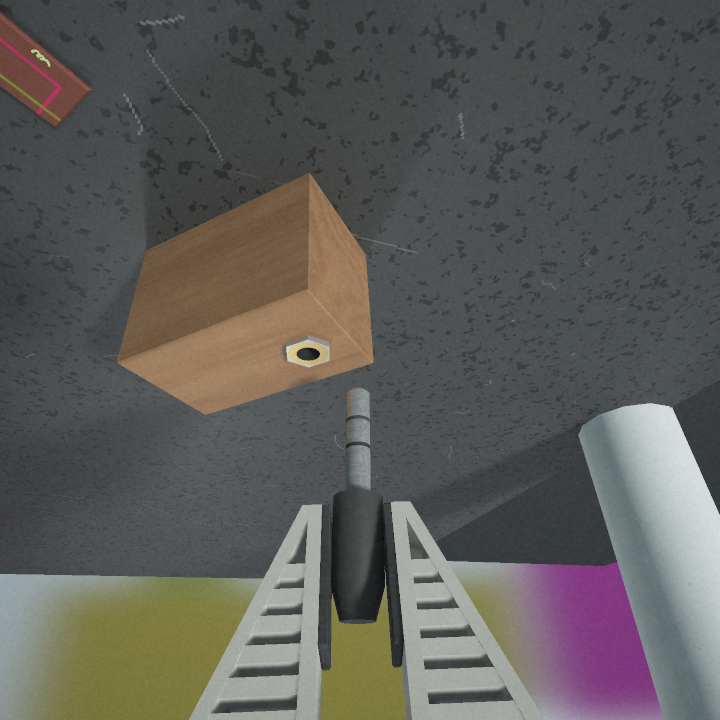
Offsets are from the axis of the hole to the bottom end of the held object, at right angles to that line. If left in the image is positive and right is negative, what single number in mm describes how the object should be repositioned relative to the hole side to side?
+13.9 mm
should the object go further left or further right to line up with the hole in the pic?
further left
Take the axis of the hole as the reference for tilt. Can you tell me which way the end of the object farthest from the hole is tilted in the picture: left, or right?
Left
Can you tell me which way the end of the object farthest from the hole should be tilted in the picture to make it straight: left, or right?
Right
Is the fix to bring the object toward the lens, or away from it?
Away from the lens, 0.9 mm.
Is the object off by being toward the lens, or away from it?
Toward the lens, 0.9 mm.
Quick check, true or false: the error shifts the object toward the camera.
True
